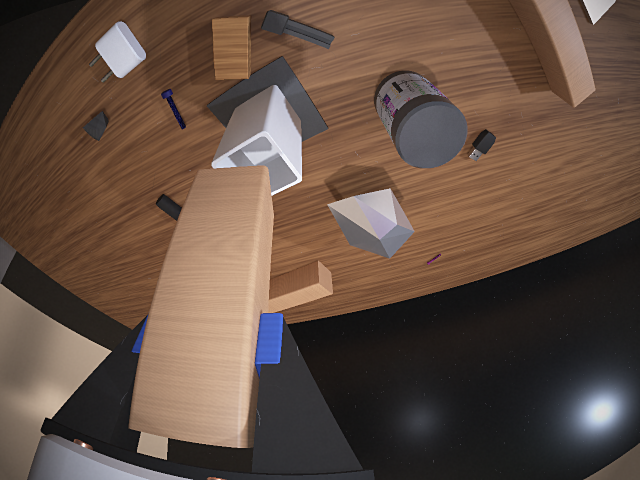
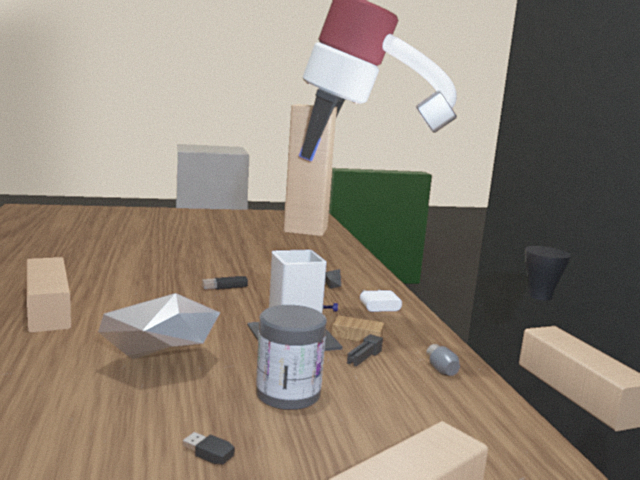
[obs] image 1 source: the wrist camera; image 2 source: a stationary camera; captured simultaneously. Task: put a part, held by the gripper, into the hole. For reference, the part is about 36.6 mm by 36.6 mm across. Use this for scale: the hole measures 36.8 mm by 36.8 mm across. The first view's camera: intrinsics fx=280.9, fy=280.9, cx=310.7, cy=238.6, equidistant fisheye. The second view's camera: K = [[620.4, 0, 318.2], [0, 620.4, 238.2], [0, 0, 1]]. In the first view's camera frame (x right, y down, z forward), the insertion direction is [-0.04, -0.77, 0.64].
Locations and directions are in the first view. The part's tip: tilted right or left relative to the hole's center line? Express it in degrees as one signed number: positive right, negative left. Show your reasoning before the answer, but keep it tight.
Tip at [236, 195]
50 mm back along its center line: [220, 277]
If it were straight, that would be at [220, 277]
The difference has a component of 0.0 px right
At about 2.41 px/mm, that's 0.0 / 2.41 = 0.0 mm
Its back end leans asin(0.0 / 50) = 0° that way
Answer: 0
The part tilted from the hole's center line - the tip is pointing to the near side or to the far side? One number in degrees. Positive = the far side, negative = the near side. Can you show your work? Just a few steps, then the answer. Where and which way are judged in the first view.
If it were straight, the part would be seen about 43° from end-on
It's seen about 43° from end-on
Its back end leans 43 - 43 = 0°
Answer: 0
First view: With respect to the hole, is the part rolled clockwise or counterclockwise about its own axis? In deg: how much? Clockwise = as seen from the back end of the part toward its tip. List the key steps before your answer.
Across its tip, its midline runs from [204, 197] to [271, 194]
Matched to the hole, that would run from [212, 209] to [264, 180]
So it's rolled about 30° clockwise
Answer: Clockwise, 30°
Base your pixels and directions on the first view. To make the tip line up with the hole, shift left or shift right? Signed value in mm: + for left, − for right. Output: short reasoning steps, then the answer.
Tip at [236, 195], hole at [256, 171]
Gap along the axis ≈ 25.5 mm
Pushed straight in, it lands at [243, 167]
Its miss has a component of 13.8 px left
Scale that way ≈ 1.67 px/mm
Offset = 13.8 / 1.67 = 8.3 mm
Answer: -8.3
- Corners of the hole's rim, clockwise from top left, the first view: [214, 165], [264, 134], [298, 179], [251, 202]
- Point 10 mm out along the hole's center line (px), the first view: [254, 182]
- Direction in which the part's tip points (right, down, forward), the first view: [-0.04, -0.77, 0.64]
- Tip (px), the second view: [305, 229]
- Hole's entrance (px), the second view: [298, 256]
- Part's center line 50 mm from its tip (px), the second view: [309, 176]
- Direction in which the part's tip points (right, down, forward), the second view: [-0.07, 0.96, 0.25]
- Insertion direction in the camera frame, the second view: [-0.07, 0.96, 0.25]
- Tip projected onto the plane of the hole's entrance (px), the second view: [304, 255]
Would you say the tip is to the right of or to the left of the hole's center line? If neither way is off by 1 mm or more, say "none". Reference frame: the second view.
Right
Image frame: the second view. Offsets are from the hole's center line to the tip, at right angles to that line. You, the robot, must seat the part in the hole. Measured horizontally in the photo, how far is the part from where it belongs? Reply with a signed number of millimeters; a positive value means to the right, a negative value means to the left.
+5.1 mm
